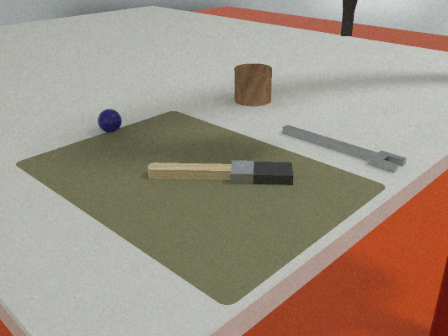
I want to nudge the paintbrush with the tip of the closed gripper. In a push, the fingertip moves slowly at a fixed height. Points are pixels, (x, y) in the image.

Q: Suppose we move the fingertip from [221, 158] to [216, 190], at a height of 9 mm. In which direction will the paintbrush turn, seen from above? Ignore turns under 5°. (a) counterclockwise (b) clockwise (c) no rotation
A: a
